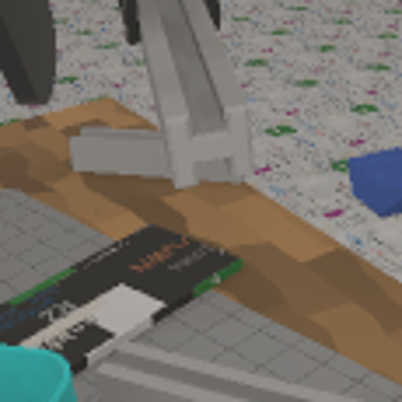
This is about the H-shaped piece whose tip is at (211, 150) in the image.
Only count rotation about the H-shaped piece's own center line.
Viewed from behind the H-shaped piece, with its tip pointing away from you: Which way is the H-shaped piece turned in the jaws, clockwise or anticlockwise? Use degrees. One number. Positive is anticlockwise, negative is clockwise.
-1.8
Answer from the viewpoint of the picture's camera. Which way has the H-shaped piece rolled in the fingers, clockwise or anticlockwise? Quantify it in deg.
anticlockwise, 1.8°
